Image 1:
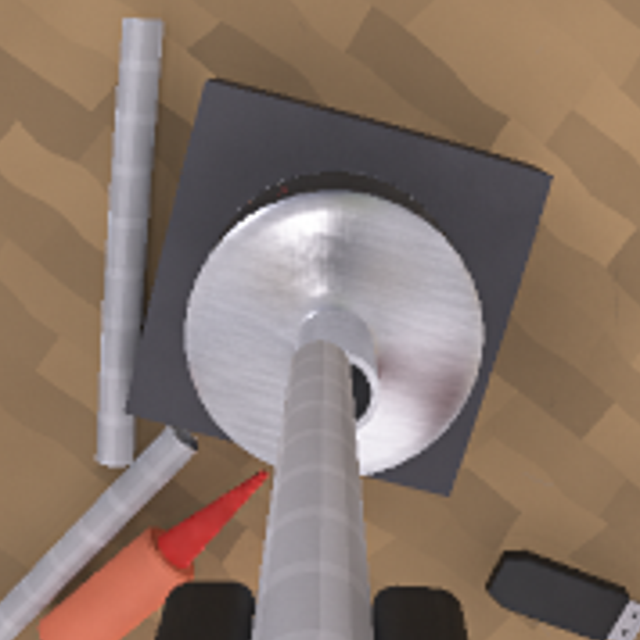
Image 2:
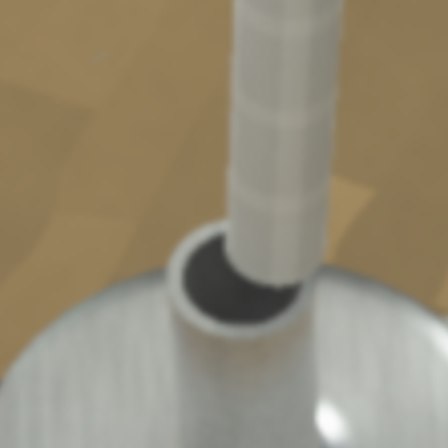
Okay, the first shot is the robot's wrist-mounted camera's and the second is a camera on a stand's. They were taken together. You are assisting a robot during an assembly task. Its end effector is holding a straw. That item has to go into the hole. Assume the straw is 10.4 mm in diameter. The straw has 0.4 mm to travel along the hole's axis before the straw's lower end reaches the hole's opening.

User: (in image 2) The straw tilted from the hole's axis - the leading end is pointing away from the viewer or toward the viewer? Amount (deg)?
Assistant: toward, 0.7°
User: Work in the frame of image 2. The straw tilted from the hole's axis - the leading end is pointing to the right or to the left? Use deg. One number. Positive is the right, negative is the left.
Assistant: -2.9
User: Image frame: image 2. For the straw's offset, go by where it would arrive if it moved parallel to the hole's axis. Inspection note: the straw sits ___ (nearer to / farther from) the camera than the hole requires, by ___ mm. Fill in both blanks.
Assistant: Farther from, 3.8 mm
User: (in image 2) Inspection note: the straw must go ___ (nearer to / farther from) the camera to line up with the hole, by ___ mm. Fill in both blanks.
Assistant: Nearer to, 3.8 mm
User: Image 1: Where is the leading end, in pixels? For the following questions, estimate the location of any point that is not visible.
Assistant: [320, 369]
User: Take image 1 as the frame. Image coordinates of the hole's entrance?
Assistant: [335, 394]
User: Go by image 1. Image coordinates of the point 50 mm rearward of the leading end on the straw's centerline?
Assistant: [317, 462]
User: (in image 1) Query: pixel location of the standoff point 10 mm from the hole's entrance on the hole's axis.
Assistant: [335, 412]
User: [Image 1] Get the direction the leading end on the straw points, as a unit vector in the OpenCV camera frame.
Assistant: [0.03, -0.21, 0.98]
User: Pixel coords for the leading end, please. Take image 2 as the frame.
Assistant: [276, 245]
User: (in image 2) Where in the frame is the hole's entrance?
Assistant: [242, 277]
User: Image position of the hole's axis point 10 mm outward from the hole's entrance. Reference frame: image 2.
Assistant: [239, 218]
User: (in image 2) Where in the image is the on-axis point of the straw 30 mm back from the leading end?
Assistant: [285, 56]
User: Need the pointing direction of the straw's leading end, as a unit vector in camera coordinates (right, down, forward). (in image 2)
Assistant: [-0.10, 0.49, 0.86]
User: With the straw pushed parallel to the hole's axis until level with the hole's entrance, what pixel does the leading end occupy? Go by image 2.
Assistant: [276, 248]
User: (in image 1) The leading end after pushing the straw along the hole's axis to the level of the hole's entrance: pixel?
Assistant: [320, 369]
